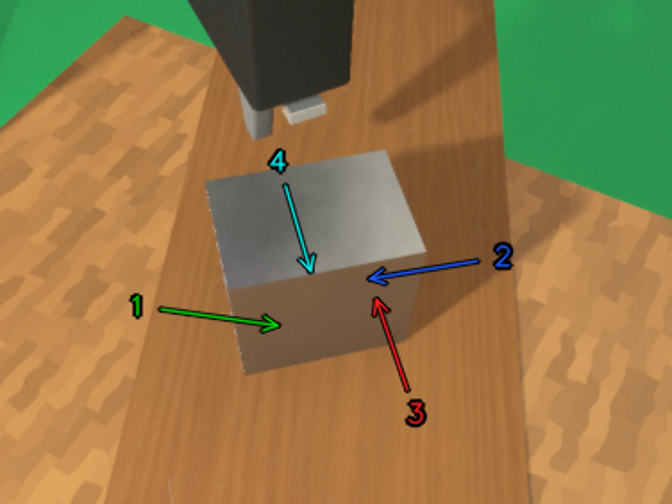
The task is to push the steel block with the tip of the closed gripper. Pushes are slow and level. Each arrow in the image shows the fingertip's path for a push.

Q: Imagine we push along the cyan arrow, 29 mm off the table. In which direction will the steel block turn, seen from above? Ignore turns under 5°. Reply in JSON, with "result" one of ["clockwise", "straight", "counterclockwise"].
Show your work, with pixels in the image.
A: The push goes from [285, 185] to [310, 271].
In the image, it goes mostly down.
The center of mass is at [311, 267]. Projected to the push's height, it's at [312, 279].
The push's line passes through the center of mass.
Pushing down, through the center of mass, slides it with almost no turn.
Answer: {"result": "straight"}
